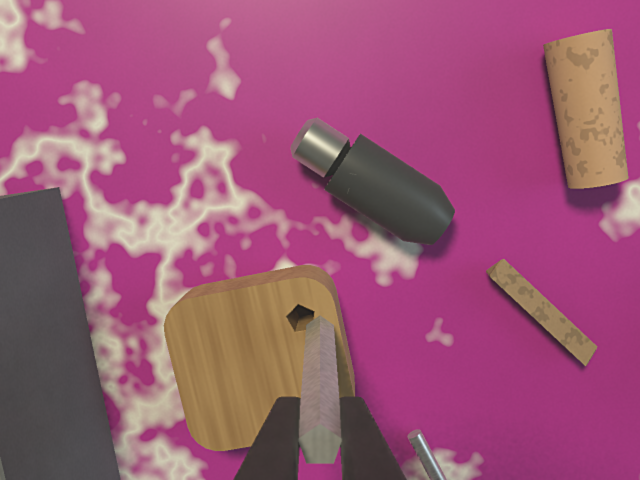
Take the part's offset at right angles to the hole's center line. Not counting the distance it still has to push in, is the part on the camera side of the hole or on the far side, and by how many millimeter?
On the far side, 1.6 mm.
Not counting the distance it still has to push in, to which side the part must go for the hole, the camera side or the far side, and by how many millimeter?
To the camera side, 1.6 mm.
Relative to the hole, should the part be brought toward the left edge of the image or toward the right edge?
It should be brought toward the left edge.
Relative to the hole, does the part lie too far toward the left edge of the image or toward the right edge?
It lies too far toward the right edge.
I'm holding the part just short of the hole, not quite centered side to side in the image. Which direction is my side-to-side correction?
Leftward.
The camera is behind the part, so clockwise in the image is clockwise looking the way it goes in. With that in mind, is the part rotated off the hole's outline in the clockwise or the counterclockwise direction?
It's rotated off in the clockwise direction.
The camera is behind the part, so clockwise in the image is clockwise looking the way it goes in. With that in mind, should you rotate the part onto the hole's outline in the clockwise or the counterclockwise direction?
Rotate it in the counterclockwise direction.
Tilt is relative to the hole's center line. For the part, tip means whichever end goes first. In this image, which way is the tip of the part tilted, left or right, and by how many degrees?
Left, 3 degrees
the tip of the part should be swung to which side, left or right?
right
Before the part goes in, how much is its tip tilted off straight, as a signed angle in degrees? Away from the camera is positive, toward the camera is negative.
+2°
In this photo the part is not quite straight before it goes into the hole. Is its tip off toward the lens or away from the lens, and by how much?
Away from the lens, 2°
